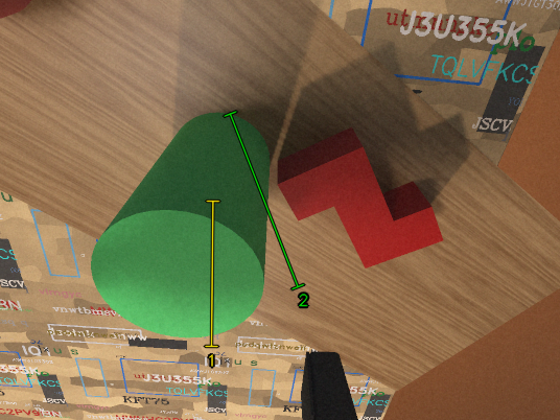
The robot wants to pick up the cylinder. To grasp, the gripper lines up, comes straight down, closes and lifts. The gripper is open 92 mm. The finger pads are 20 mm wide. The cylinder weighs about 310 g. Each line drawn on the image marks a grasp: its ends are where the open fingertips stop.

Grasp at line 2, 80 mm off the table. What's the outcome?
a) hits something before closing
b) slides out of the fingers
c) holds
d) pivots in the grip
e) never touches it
b
